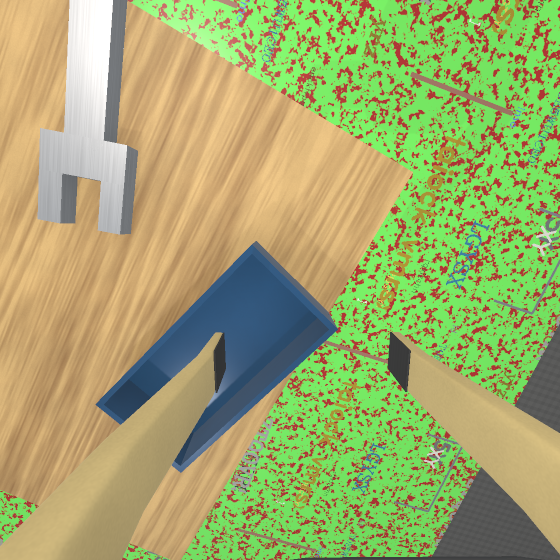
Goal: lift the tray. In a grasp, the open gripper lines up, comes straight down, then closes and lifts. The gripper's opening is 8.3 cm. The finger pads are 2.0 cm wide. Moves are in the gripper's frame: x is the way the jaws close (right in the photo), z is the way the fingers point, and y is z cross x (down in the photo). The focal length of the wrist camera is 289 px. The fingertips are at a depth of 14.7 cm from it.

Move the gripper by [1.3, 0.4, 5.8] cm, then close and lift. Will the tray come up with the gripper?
Yes.

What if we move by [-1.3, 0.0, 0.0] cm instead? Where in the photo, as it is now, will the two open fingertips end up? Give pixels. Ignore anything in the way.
[198, 351] and [362, 350]

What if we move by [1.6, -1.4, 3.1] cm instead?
[260, 307] and [398, 306]

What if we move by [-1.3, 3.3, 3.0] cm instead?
[216, 378] and [347, 378]

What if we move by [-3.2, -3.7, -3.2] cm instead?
[121, 296] and [342, 295]

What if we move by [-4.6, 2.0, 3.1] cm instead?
[161, 359] and [294, 358]

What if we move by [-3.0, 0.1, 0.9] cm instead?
[172, 345] and [326, 345]

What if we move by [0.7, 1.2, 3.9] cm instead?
[247, 341] and [375, 341]
